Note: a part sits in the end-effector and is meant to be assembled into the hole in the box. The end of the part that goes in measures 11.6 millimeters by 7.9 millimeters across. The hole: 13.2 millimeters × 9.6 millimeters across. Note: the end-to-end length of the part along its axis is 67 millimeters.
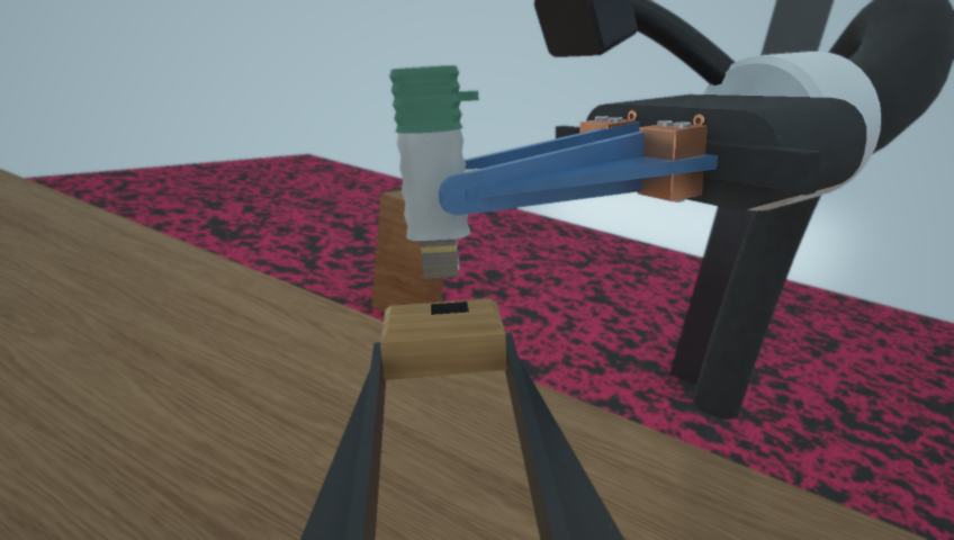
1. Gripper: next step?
Tilt the part's rear end 2° away from the viewer, pivoting on its tip. Turn it 4° anticlockwise, as seen from its rear end. Shift the part 1.9 mm to the right and 2.3 mm away from the viewer. Then push it straight in.
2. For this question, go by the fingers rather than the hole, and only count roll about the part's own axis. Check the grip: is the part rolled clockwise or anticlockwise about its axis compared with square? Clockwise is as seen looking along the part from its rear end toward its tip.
Clockwise
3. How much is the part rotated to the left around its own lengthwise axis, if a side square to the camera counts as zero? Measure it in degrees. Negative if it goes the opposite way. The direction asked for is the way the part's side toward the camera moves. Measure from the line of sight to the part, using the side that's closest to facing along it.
4
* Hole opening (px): (449, 308)
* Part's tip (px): (441, 273)
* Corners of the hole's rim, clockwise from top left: (430, 304), (467, 301), (469, 312), (431, 315)
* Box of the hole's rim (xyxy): [430, 301, 469, 315]
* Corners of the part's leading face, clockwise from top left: (426, 269), (458, 267), (457, 276), (424, 278)
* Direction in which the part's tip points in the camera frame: [0.06, 0.92, 0.38]
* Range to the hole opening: 20.4 cm
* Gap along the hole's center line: 14.2 mm
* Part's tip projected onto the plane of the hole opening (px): (444, 311)
